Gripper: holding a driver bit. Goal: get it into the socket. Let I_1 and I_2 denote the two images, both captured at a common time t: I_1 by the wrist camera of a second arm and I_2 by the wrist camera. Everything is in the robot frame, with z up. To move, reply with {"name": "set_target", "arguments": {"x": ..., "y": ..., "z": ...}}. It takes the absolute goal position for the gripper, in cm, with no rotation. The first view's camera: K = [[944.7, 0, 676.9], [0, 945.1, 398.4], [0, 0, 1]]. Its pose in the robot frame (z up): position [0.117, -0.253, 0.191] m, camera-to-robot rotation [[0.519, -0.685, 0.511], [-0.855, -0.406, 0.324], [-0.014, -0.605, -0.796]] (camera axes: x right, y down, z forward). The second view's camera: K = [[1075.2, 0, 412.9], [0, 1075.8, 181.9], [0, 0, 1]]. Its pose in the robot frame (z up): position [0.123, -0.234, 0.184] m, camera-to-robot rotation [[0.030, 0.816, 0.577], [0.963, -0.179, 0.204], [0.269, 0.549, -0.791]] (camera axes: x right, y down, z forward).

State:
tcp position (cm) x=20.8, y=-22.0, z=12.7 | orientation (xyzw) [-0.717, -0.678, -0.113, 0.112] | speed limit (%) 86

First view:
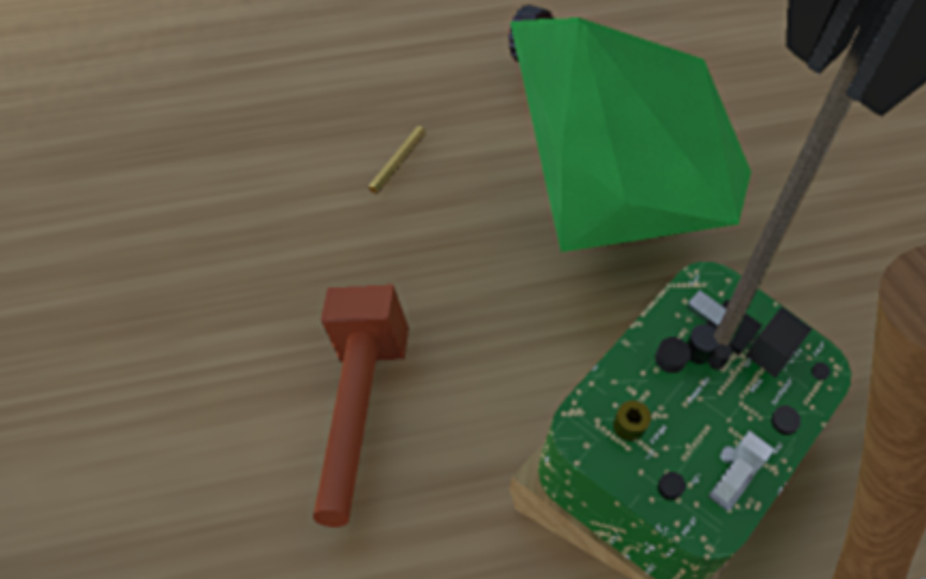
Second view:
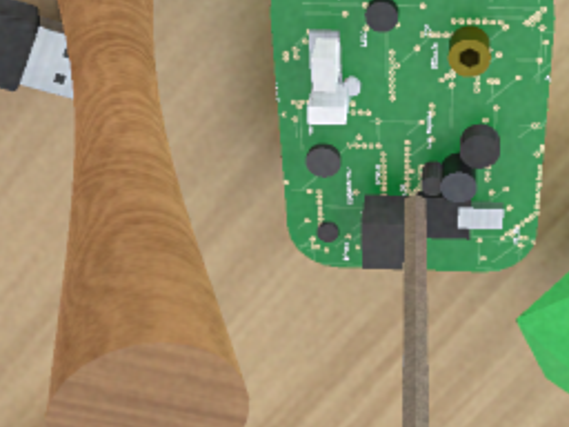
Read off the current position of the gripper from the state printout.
x=20.8, y=-22.0, z=12.7

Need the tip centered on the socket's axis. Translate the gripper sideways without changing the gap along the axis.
{"name": "set_target", "arguments": {"x": 20.6, "y": -21.3, "z": 12.9}}
